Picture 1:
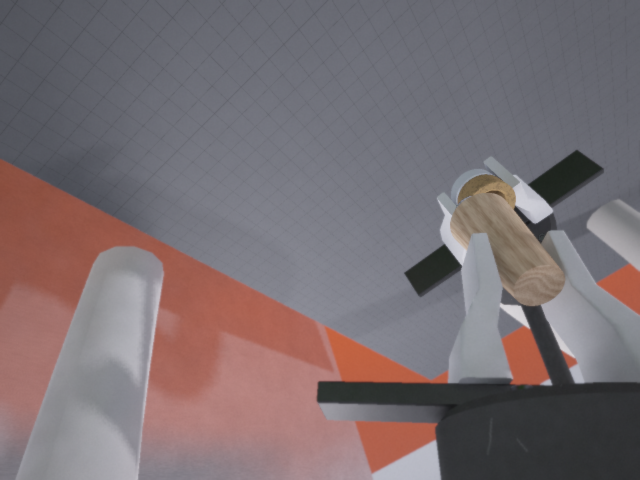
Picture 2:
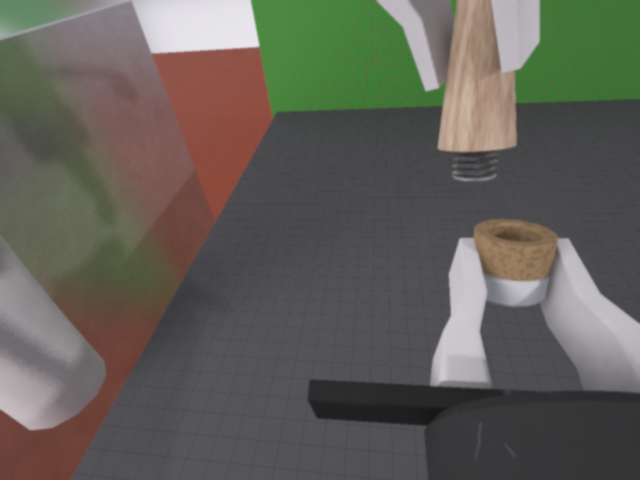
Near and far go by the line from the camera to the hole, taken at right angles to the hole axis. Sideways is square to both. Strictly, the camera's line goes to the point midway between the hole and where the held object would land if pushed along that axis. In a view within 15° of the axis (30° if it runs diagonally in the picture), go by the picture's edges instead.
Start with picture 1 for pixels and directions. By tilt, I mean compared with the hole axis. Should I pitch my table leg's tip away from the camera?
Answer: No.
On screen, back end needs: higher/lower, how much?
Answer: Higher, 2°
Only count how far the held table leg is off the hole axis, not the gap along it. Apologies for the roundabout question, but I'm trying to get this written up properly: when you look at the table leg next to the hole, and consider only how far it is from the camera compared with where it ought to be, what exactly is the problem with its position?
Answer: It's too close to the camera
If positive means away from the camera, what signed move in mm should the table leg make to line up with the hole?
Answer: +18.0 mm
